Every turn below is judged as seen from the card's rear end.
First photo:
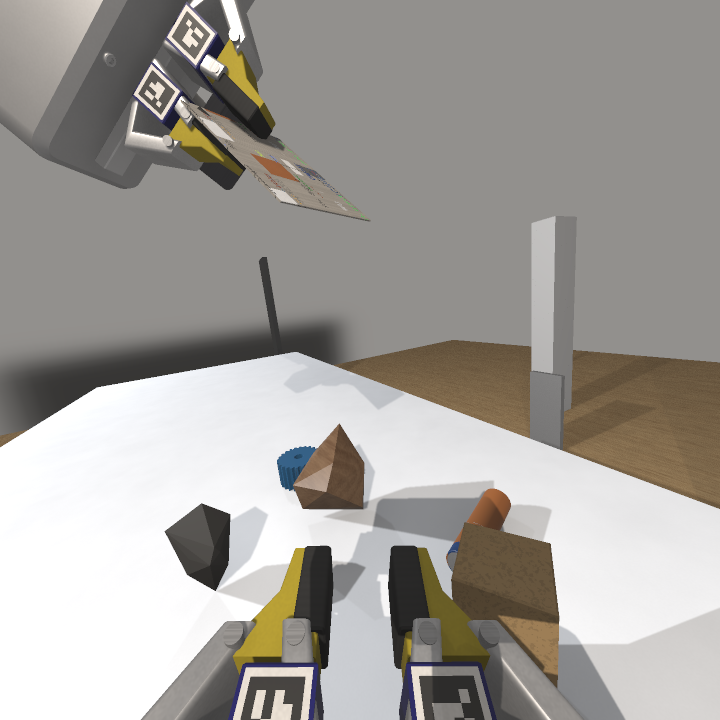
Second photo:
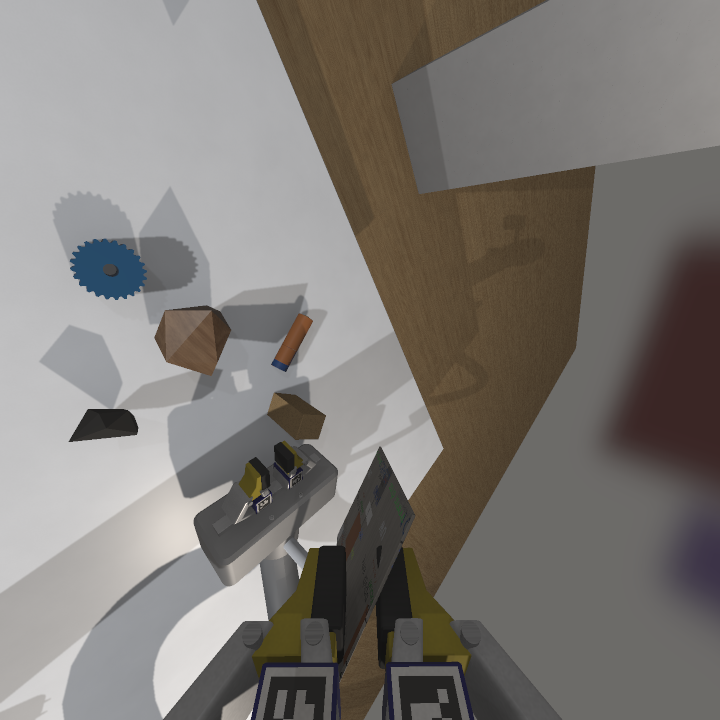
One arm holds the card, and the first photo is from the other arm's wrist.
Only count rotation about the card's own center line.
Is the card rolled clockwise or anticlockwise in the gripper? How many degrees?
26.1° clockwise
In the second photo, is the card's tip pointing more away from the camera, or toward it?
away
